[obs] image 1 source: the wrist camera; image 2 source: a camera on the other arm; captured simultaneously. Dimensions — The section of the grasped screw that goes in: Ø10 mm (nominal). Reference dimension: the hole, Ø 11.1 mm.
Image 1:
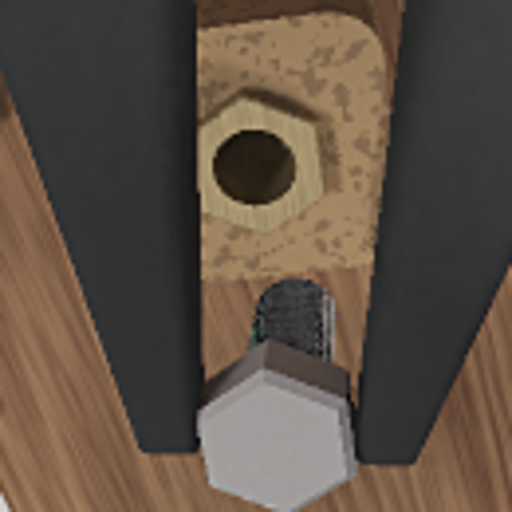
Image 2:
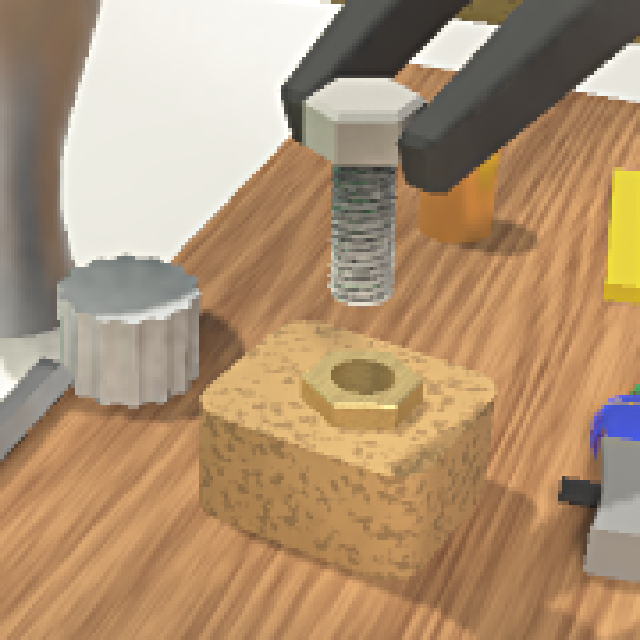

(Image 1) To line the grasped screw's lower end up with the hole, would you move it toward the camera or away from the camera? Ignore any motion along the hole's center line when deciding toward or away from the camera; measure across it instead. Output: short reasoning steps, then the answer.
Image 1: tip at (296, 312), hole at (254, 167)
Image 2: tip at (361, 293), hole at (362, 376)
Let g be the gap along the axis, d the offset away from image 1's camera, and s the offset to the right in image 1
s ≈ 6.6 mm
In image 1 it looks 17.1 mm out along the axis: 0.34 g + 0.94 d - 0.05 s = 17.1
In image 2 it looks 12.8 mm out along the axis: 0.85 g - 0.41 d - 0.32 s = 12.8
Solving: g = 22.6 mm, d = 10.4 mm
Final answer: Toward
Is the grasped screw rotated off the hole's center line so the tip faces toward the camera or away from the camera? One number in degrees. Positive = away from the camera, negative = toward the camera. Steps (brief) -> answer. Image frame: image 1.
If it were straight, the grasped screw would be seen about 25° from end-on
It's seen about 26° from end-on
Its tail end leans 26 - 25 = 1° away from the camera, so its tip points toward the camera
Final answer: -1
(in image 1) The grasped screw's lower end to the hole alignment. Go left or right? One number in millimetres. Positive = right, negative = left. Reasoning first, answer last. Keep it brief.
Tip at (296, 312), hole at (254, 167)
Gap along the axis ≈ 22.5 mm
Pushed straight in, it lands at (298, 242)
Its miss has a component of 49.2 px right
Scale that way ≈ 7.5 px/mm
Offset = 49.2 / 7.5 = 6.6 mm
Final answer: -6.6
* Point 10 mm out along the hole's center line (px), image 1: (251, 193)
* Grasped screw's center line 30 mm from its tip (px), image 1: (277, 437)
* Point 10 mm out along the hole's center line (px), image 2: (366, 324)
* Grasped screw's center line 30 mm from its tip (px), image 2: (365, 110)
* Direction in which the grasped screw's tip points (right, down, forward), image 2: [0.00, 0.87, 0.49]
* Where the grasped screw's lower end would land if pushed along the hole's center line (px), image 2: (352, 415)
